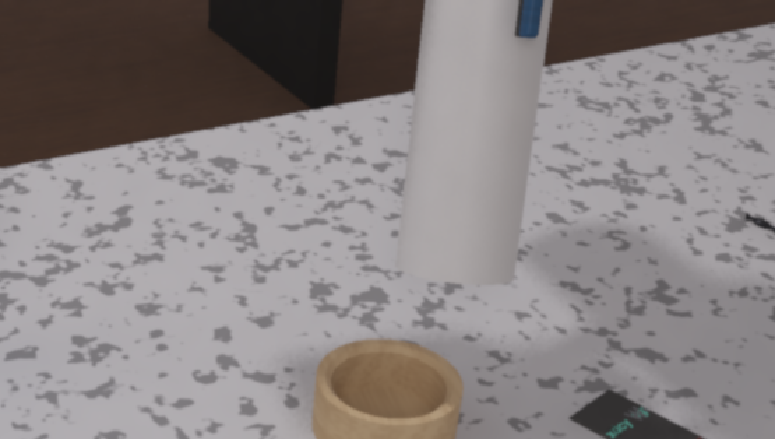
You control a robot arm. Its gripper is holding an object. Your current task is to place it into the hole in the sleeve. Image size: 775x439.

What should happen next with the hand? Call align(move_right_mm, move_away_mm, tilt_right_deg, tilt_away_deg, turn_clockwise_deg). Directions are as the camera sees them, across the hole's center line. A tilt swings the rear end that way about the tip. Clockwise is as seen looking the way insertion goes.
align(-15.9, -8.6, 1, -20, 0)
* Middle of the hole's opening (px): x=389, y=379
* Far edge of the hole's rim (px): x=394, y=348
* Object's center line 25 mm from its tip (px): x=463, y=194
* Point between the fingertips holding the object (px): x=492, y=33
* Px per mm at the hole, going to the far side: 1.7
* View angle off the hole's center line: 55°
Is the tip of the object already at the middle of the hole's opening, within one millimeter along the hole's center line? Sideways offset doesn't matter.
No
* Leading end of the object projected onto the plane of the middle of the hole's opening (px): x=439, y=371
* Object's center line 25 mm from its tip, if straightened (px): x=464, y=202
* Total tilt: 20°
